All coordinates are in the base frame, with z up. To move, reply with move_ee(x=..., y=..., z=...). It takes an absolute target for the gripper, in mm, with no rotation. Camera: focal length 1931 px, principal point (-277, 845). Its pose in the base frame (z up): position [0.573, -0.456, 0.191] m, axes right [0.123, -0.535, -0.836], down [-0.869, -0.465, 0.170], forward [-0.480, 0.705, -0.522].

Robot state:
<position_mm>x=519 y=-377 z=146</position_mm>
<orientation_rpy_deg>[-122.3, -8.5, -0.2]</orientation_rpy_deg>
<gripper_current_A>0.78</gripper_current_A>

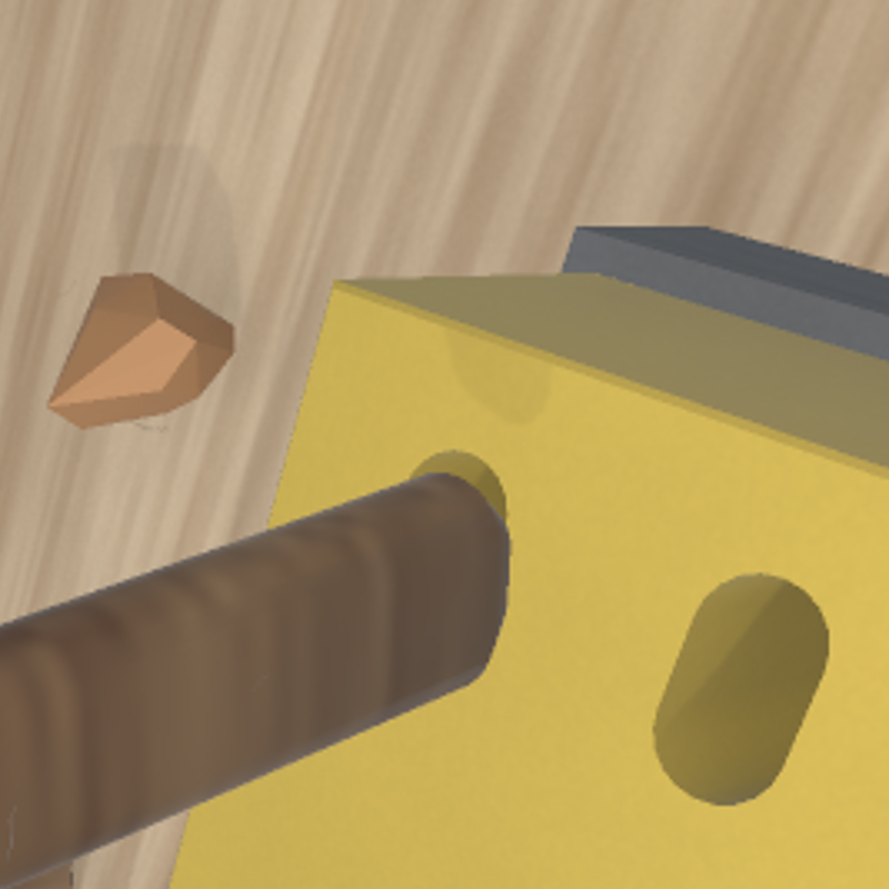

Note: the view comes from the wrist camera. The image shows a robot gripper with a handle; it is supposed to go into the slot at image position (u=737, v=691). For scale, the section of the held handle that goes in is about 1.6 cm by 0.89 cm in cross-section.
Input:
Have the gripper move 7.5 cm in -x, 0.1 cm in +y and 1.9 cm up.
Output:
move_ee(x=444, y=-376, z=165)
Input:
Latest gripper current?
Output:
0.78 A
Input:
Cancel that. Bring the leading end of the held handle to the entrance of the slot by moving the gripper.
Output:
move_ee(x=515, y=-393, z=135)
